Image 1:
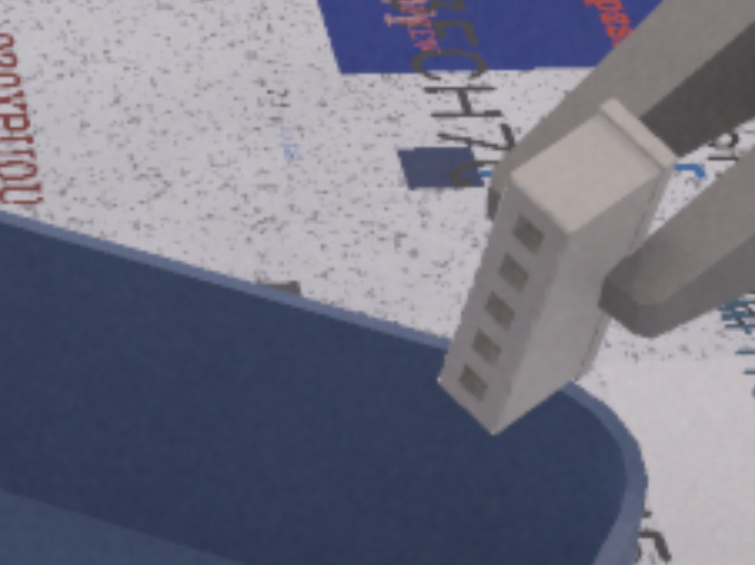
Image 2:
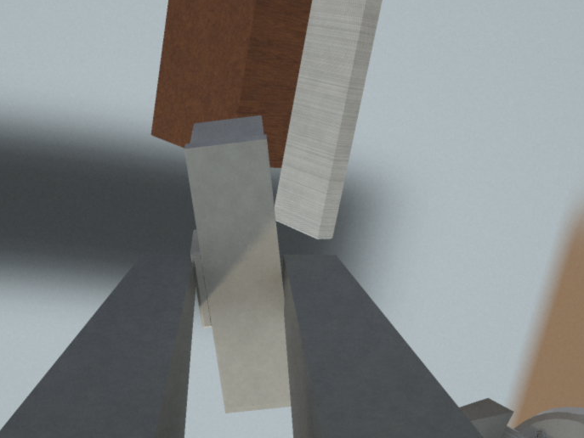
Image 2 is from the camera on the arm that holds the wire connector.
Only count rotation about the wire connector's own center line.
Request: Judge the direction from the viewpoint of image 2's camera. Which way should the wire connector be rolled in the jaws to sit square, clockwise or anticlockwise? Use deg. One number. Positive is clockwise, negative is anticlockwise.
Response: 7

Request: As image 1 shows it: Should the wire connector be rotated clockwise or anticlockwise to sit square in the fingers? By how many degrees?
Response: 7° anticlockwise

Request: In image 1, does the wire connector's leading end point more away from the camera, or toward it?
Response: toward
